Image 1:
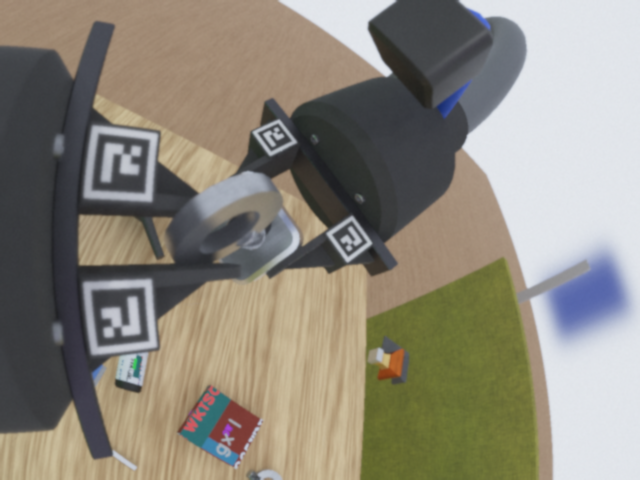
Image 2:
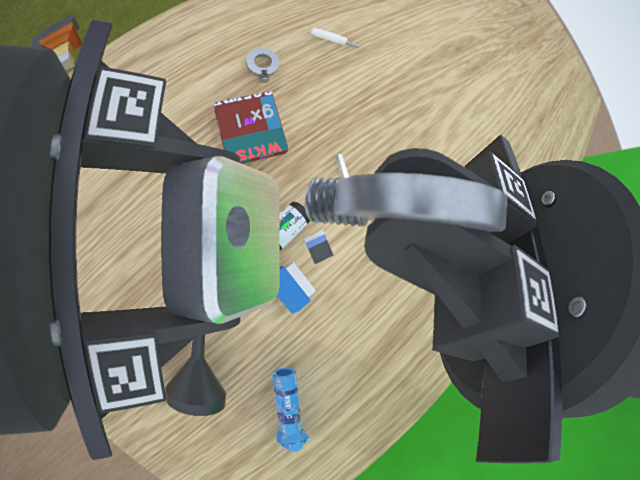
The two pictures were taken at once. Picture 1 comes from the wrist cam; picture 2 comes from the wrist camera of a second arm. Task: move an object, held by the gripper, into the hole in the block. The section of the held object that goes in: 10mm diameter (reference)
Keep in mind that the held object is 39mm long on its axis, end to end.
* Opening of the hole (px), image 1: (259, 224)
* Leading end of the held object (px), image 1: (251, 235)
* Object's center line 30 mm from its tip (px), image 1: (212, 218)
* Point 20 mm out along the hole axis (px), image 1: (242, 221)
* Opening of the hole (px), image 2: (238, 226)
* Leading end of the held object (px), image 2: (314, 199)
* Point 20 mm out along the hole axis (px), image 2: (316, 225)
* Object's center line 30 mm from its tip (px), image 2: (458, 210)
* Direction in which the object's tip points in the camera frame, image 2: [-0.92, -0.10, 0.38]
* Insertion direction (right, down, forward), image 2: [-0.94, 0.00, 0.34]
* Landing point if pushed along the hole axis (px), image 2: (239, 204)
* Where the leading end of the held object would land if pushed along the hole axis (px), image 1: (266, 236)
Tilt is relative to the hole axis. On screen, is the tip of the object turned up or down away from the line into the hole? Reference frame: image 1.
down
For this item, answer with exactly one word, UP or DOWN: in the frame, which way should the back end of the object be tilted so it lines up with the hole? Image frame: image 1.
DOWN
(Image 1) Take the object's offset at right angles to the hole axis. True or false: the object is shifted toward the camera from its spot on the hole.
True
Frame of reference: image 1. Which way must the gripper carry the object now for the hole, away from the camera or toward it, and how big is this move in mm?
Away from the camera, 3.6 mm.
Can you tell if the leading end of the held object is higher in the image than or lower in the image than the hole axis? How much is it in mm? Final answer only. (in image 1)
Lower, 4.1 mm
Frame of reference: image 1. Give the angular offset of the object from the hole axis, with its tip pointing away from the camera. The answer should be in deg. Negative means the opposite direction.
-2.1
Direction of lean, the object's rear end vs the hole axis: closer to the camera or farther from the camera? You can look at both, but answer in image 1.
Farther
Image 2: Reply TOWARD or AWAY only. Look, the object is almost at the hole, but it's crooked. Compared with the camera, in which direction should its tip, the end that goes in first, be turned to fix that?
TOWARD
